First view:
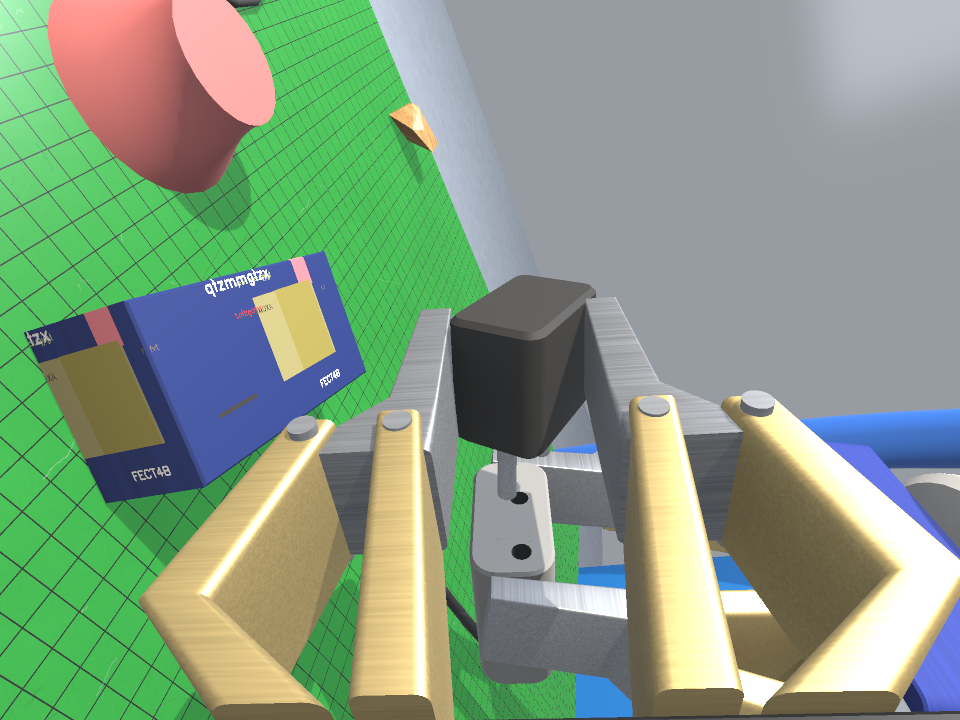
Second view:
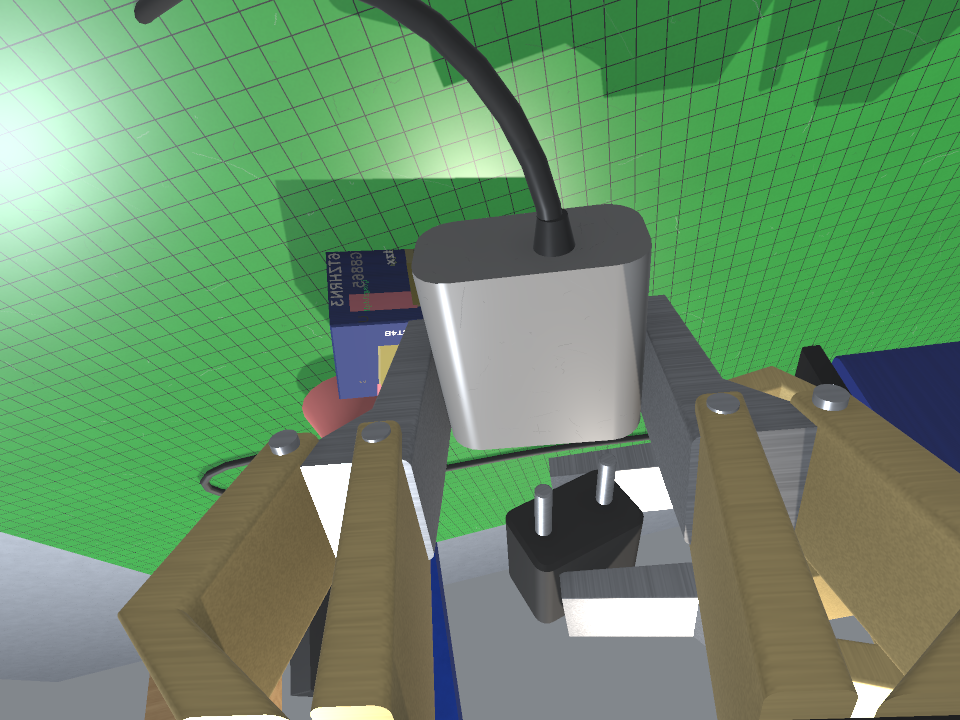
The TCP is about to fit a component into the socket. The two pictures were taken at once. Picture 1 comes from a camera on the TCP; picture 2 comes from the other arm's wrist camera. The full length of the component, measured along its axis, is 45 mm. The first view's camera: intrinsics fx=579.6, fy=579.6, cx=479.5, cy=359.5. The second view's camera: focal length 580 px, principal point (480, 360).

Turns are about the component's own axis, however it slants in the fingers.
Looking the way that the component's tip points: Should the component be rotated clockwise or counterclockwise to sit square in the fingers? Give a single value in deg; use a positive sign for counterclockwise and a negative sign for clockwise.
28

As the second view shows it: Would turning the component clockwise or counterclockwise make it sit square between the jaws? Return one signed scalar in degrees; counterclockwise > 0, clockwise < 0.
-28
